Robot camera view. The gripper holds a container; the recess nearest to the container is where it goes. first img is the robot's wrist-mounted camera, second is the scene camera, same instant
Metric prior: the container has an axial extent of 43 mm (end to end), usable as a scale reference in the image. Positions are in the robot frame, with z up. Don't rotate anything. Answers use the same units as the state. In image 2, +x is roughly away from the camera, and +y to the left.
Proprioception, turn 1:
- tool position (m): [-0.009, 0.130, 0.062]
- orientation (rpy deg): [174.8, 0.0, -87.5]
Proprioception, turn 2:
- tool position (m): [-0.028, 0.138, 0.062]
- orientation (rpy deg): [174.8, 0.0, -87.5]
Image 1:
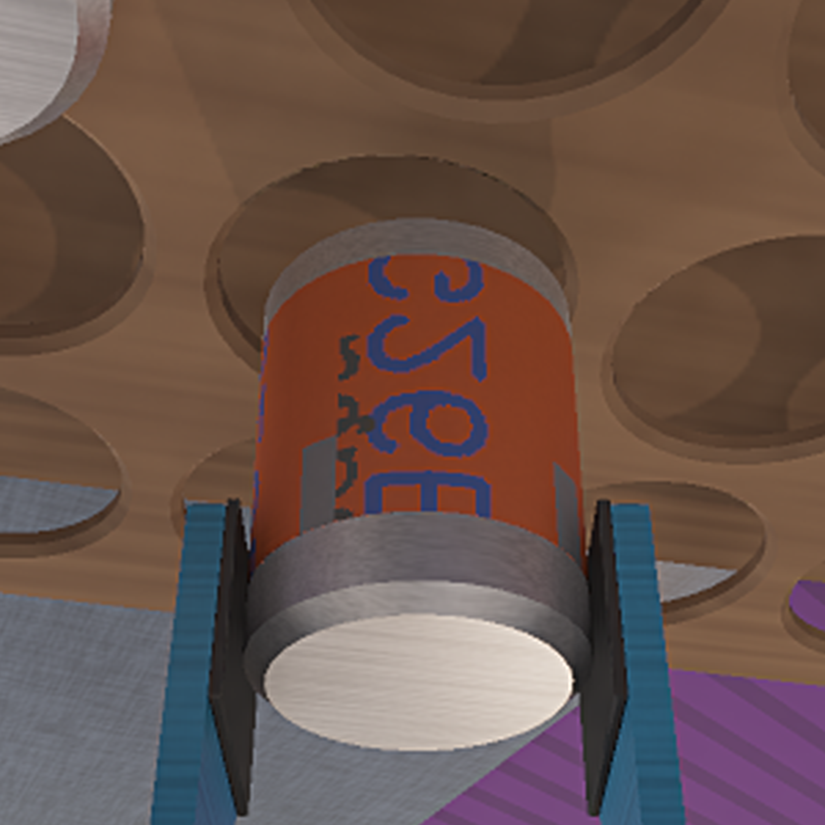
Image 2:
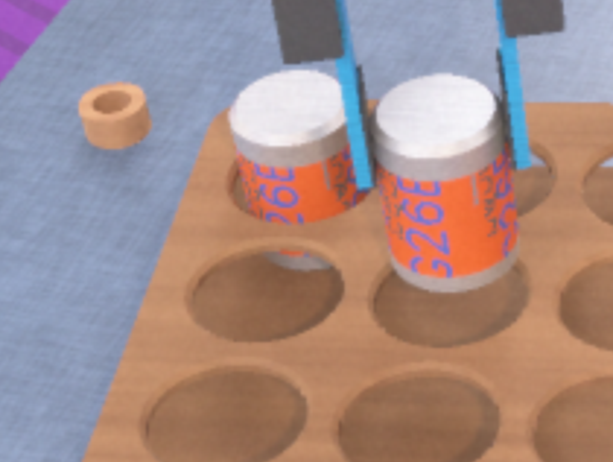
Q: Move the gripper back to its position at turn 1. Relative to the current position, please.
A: [0.019, -0.008, 0.000]

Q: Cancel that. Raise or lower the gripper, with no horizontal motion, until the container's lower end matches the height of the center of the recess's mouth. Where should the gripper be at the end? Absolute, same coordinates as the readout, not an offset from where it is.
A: [-0.028, 0.138, 0.055]
